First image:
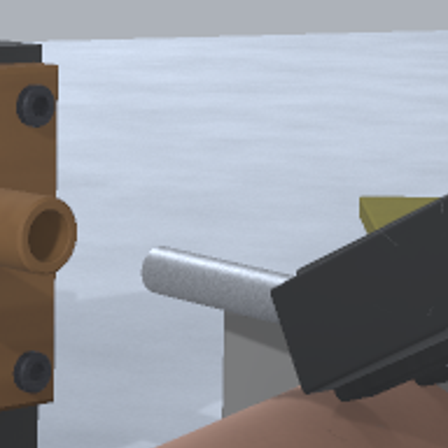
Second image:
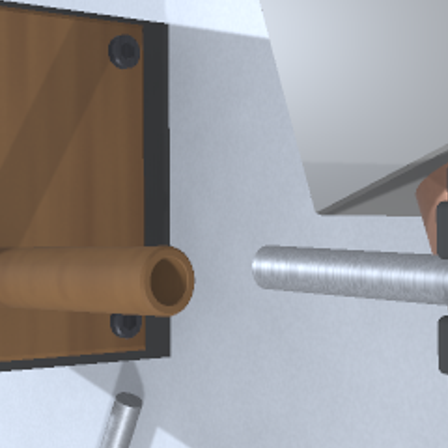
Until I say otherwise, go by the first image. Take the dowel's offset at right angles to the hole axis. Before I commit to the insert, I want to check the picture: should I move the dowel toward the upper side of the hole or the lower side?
Move it toward the upper side in the picture.

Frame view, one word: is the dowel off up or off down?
down

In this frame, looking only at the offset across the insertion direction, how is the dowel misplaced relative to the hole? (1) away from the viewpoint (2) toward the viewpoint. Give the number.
1

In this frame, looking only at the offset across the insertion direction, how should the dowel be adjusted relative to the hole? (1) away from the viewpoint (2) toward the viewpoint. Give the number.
2

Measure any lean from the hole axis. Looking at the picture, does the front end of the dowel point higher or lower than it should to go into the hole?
higher

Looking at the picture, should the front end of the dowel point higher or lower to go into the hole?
lower

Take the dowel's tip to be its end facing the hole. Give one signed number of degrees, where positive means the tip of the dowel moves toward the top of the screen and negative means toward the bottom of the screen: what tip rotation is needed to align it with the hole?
-1.5

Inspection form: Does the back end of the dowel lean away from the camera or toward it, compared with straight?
The back end leans 2.2° toward the camera.

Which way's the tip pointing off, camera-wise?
Away from the camera.

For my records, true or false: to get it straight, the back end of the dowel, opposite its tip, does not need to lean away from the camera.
False
